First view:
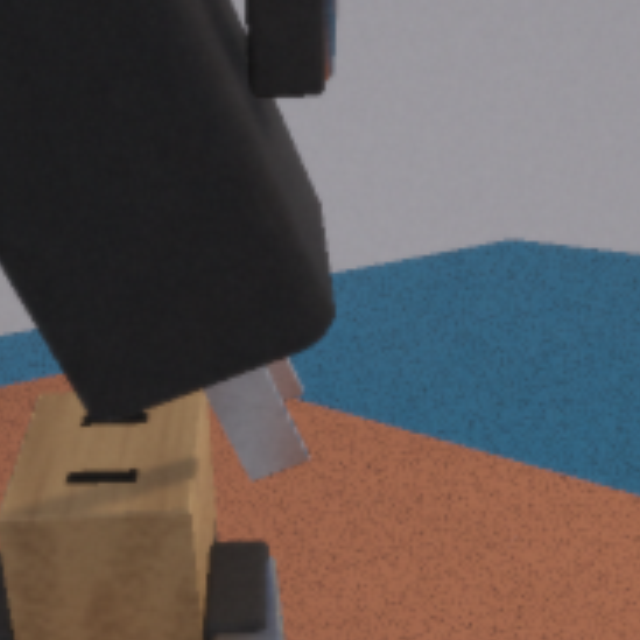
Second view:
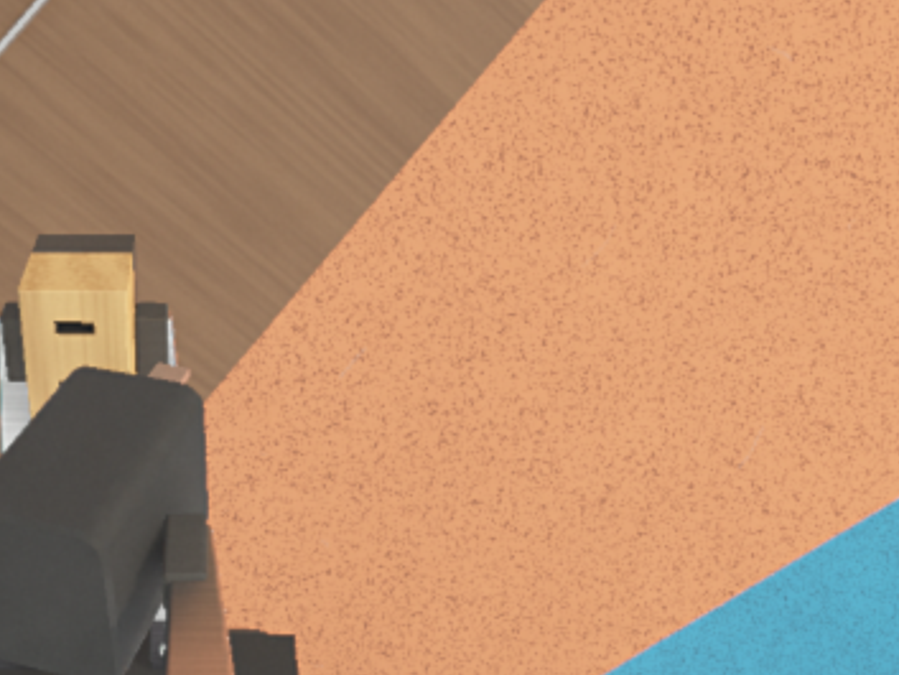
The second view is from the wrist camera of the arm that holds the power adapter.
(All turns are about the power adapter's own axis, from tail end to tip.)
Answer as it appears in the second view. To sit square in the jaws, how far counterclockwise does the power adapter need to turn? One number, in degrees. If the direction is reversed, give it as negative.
-1
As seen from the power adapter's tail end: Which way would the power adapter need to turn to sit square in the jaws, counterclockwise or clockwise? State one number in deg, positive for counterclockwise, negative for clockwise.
-1
